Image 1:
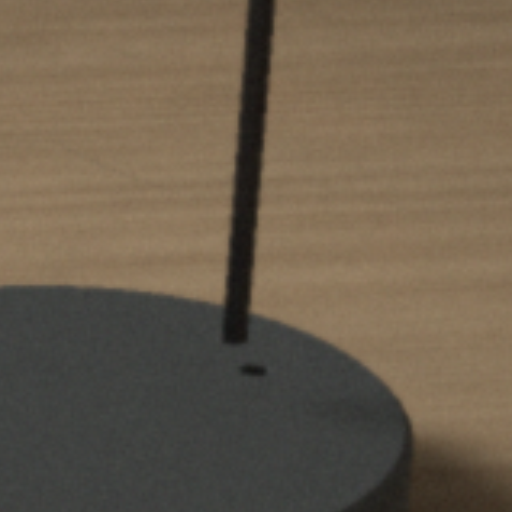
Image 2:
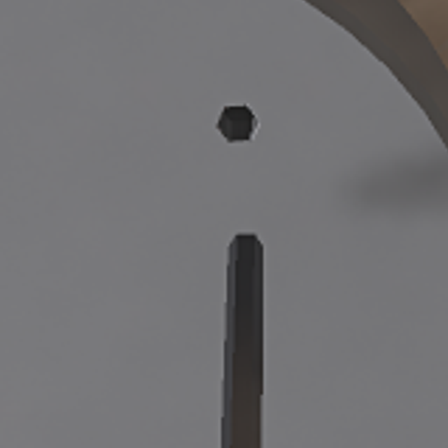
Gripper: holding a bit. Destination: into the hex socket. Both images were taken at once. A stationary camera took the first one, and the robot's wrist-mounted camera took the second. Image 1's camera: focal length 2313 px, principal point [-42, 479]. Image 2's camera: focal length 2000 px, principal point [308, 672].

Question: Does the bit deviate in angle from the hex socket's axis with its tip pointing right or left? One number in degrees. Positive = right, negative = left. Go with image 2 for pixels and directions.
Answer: -1
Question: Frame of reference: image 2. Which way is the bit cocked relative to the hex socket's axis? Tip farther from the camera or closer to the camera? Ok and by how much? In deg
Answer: 2° farther
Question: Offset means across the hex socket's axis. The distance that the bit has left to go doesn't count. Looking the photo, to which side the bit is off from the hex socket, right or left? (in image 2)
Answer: Right
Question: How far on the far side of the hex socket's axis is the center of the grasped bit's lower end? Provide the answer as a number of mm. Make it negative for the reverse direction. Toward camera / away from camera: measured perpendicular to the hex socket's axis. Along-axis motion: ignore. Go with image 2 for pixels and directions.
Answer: 8.8
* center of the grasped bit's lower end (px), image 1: [234, 341]
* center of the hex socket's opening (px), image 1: [255, 370]
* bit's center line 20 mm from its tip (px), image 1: [247, 176]
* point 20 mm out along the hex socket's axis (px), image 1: [264, 213]
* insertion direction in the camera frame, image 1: [0.00, 0.91, 0.42]
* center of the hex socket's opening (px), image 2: [238, 124]
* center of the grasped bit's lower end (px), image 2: [245, 246]
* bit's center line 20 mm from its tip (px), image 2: [243, 358]
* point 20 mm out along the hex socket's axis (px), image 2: [231, 232]
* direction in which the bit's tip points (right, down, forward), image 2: [-0.01, -0.65, 0.76]
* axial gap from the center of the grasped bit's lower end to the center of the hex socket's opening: 6.9 mm
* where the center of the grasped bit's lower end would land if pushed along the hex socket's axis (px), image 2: [247, 209]
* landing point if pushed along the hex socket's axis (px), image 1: [231, 395]
